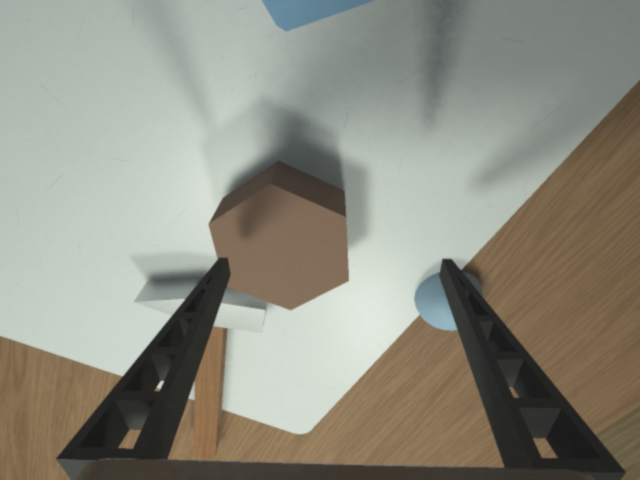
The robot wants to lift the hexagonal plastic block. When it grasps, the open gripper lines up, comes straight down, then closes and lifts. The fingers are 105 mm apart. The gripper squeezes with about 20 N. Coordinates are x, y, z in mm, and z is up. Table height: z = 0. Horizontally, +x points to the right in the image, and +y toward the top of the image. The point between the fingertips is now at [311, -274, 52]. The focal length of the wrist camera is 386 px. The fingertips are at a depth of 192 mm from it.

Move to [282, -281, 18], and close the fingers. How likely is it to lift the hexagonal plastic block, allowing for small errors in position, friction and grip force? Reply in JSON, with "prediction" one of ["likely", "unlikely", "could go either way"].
{"prediction": "likely"}
